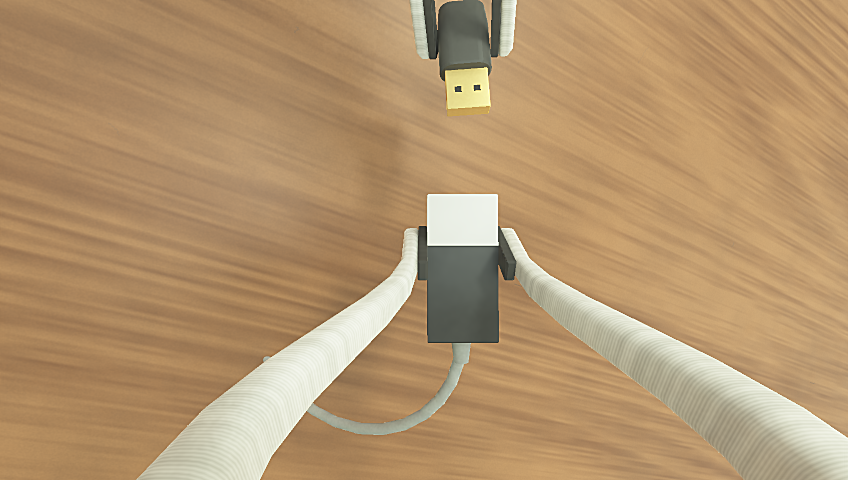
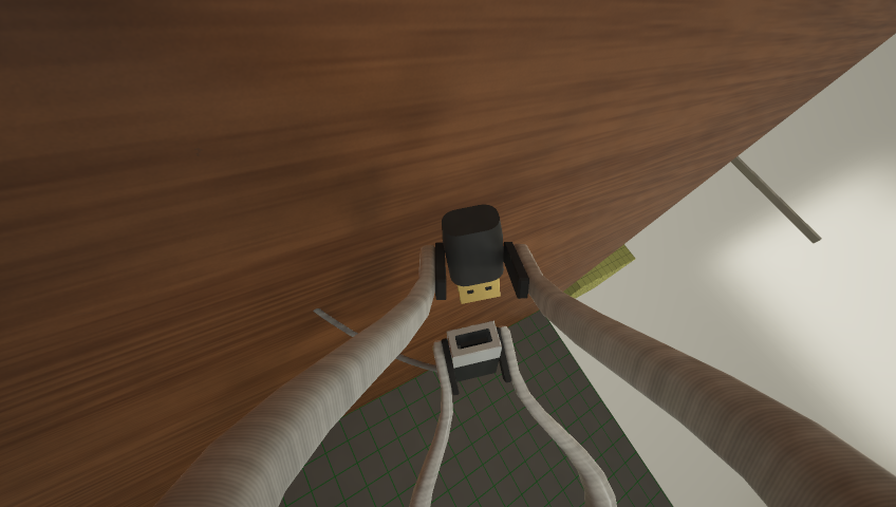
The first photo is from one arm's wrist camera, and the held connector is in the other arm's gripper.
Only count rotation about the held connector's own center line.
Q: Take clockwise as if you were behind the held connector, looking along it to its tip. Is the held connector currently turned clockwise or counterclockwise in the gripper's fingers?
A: counterclockwise
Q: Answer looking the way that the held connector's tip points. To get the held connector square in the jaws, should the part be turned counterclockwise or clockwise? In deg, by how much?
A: 7° clockwise
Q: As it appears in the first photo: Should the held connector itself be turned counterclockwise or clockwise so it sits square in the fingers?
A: counterclockwise
